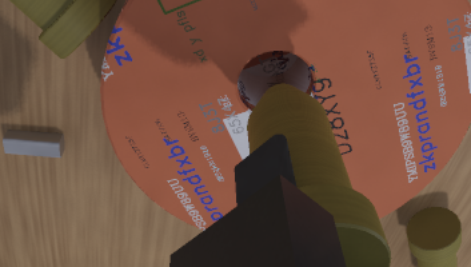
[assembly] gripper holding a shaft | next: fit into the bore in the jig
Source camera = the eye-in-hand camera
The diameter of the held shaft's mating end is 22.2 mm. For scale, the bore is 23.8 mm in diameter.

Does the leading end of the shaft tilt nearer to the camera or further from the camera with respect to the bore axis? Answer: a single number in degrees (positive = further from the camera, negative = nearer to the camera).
0
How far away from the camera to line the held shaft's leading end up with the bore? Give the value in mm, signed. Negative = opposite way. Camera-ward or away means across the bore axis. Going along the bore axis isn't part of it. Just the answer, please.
0.1
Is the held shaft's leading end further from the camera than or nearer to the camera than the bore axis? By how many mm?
nearer, 0.1 mm
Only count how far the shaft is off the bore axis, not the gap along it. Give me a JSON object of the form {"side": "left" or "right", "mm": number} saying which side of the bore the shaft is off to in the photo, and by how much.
{"side": "right", "mm": 0.7}
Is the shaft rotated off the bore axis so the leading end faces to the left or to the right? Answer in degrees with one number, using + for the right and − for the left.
0
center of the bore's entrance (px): (275, 86)
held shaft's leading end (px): (281, 100)
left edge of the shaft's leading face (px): (262, 104)
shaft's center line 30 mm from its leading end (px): (296, 165)
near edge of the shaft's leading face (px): (277, 84)
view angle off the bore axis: 31 degrees
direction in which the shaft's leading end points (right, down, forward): [-0.06, -0.59, 0.80]
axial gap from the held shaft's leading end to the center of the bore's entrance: 8.6 mm
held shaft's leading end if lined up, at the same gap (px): (279, 101)
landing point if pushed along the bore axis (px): (278, 85)
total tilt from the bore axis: 0 degrees
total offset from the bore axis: 0.7 mm
